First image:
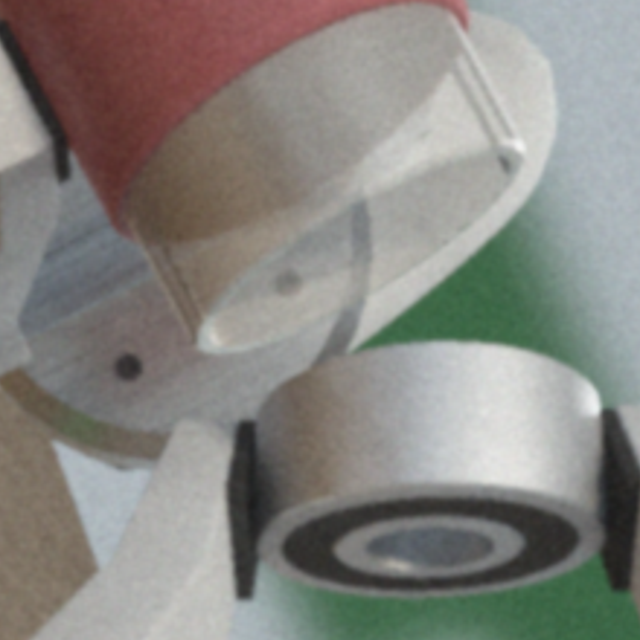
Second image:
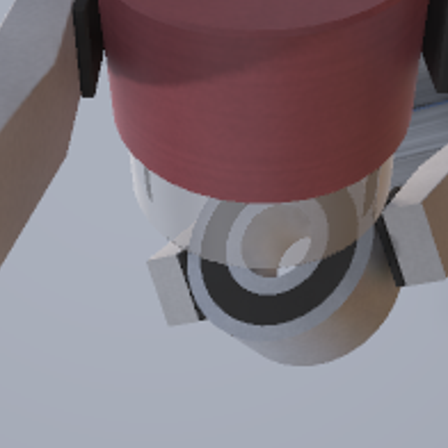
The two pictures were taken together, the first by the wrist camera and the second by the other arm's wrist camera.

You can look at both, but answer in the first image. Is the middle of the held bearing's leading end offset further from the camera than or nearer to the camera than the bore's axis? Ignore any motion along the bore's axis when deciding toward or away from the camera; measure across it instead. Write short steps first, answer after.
The first image: leading end at (424, 424), bore at (358, 258)
The second image: leading end at (275, 240), bore at (259, 170)
Let g be the gap along the axis, d the offset away from the first image's camera, and s the offset to the right in the first image
s ≈ -2.0 mm
In the first image it looks 16.8 mm out along the axis: 0.97 g + 0.23 d = 16.8
In the second image it looks 11.2 mm out along the axis: 0.7 g + 0.69 d - 0.17 s = 11.2
Solving: g = 17.9 mm, d = -2.4 mm
Answer: nearer

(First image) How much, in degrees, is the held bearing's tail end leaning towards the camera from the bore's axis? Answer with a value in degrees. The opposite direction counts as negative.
22

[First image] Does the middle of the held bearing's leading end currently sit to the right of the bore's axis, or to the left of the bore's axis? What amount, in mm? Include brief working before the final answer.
Leading end at (424, 424), bore at (358, 258)
Gap along the axis ≈ 17.9 mm
Pushed straight in, it lands at (337, 263)
Its miss has a component of 20.9 px to the left
Scale that way ≈ 10.36 px/mm
Offset = 20.9 / 10.36 = 2.0 mm
Answer: 2.0 mm left

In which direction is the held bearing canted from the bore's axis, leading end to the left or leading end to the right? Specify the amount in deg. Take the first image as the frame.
24° right
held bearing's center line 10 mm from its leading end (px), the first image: (427, 520)
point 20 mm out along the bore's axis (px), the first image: (454, 435)
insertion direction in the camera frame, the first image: [-0.47, -0.88, -0.01]
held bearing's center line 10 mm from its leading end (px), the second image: (303, 263)
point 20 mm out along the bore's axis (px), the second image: (259, 258)
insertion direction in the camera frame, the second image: [-0.07, -0.75, -0.65]
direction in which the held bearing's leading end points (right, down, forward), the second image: [-0.55, -0.49, -0.68]
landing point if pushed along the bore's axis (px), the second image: (277, 160)

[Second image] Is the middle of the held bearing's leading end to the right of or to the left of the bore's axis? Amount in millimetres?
2.5 mm right

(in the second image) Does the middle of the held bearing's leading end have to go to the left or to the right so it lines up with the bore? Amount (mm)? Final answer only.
2.5 mm left
